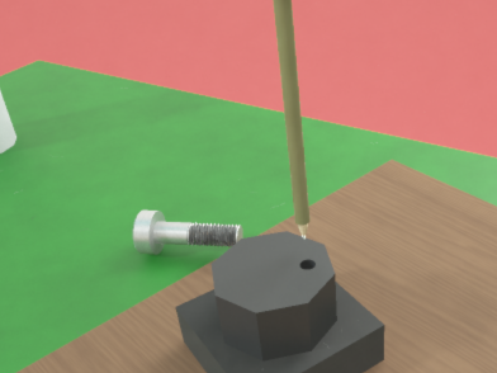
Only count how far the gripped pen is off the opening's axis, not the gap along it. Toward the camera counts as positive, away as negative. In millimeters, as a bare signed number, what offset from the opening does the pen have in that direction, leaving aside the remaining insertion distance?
-14.1
